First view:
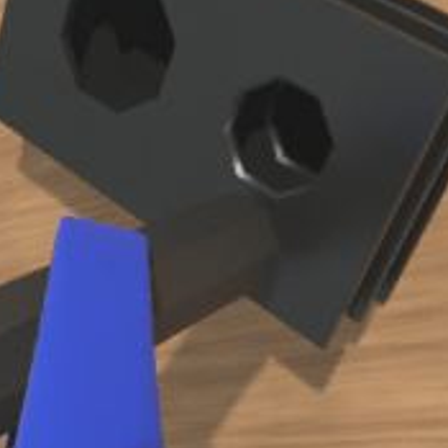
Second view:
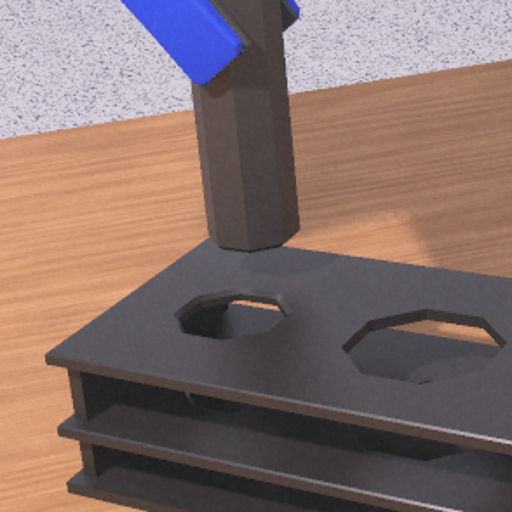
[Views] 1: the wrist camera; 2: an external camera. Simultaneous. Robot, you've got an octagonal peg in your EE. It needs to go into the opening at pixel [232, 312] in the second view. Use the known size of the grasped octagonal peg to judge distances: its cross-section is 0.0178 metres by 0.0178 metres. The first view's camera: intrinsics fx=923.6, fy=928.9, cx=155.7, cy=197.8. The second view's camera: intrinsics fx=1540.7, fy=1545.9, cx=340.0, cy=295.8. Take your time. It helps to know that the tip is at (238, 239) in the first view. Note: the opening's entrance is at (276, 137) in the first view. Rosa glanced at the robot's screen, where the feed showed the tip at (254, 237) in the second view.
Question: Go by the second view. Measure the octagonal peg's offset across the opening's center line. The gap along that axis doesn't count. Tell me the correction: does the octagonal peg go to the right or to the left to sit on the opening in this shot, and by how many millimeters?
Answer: To the left, 6.2 millimeters
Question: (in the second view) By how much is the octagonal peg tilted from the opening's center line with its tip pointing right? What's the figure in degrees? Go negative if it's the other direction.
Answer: 0
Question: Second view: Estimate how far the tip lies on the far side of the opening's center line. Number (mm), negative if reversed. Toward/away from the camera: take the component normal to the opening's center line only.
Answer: 17.5
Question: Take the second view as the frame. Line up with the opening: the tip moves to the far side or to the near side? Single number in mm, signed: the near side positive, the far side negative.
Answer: 17.5
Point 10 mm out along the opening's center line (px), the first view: (249, 147)
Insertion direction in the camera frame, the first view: [0.60, -0.22, 0.77]
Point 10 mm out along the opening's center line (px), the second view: (226, 266)
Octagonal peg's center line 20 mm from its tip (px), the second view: (245, 145)
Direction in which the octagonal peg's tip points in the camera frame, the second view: [0.07, 0.90, 0.42]
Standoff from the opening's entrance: 8.5 mm
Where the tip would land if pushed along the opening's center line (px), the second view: (258, 274)
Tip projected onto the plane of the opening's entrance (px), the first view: (261, 228)
